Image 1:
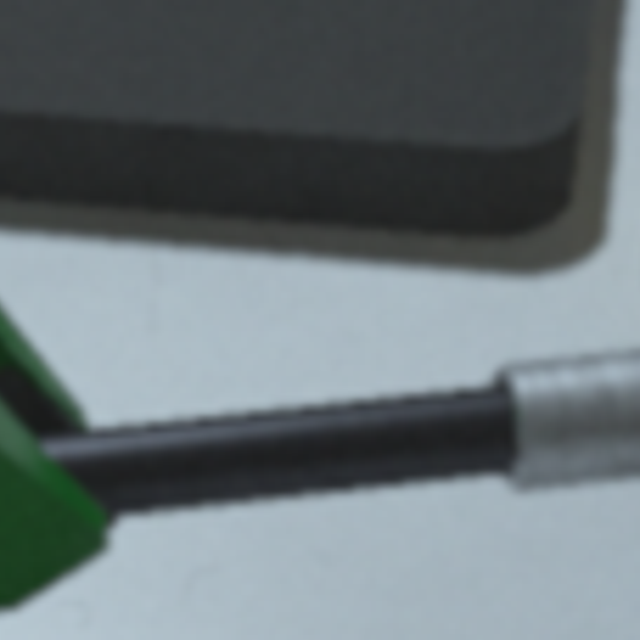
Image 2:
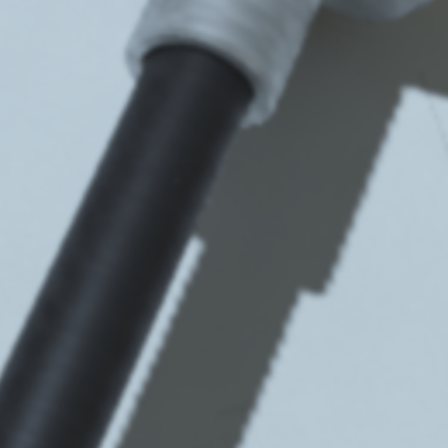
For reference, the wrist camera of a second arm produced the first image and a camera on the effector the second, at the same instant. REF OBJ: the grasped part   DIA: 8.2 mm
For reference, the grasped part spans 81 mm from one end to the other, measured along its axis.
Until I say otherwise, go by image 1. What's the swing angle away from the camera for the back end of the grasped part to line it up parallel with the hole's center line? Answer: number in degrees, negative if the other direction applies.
0

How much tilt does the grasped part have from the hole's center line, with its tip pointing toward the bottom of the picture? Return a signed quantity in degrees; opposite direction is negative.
0

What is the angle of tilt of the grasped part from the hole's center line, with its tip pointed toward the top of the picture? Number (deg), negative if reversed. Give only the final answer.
0
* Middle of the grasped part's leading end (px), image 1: (503, 429)
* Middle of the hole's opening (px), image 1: (504, 429)
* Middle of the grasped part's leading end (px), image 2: (196, 84)
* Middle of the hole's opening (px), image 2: (197, 82)
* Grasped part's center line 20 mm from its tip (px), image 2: (95, 311)
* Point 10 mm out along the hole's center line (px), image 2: (148, 193)
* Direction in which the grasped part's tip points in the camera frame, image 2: [0.41, -0.81, 0.42]
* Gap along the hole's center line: 0.2 mm
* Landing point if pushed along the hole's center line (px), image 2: (197, 82)
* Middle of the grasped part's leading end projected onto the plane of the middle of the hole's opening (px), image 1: (504, 429)

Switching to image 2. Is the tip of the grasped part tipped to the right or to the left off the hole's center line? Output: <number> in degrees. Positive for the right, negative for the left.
0
